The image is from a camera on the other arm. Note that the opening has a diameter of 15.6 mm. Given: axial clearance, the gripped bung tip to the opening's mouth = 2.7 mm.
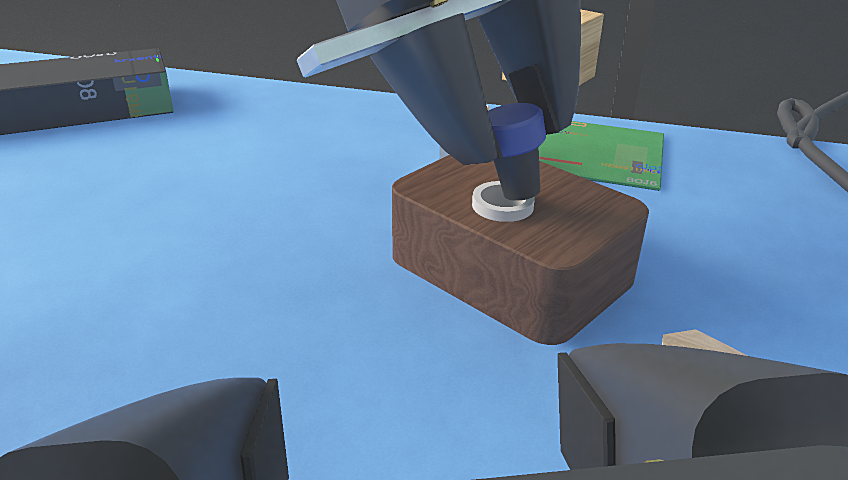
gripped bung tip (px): (521, 191)
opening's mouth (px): (503, 195)
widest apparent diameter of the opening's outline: 46 px
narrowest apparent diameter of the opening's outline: 22 px
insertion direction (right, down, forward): [-0.01, 0.84, 0.53]
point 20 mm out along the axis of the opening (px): (508, 141)
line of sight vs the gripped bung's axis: 64 degrees
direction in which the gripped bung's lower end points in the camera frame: [0.21, 0.86, 0.47]
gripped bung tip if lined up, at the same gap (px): (504, 188)
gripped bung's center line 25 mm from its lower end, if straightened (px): (529, 122)
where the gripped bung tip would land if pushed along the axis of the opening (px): (521, 199)
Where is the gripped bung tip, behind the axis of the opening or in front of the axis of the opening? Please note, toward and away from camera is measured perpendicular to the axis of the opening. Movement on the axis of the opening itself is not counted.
in front
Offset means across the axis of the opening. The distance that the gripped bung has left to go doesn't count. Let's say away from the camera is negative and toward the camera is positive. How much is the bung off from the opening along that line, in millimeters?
+1 mm
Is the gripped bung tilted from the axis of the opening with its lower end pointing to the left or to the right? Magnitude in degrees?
right, 14 degrees
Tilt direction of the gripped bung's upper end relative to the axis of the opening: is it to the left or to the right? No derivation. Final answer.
left
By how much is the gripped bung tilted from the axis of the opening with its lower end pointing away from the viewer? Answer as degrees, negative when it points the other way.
-2
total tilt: 14 degrees
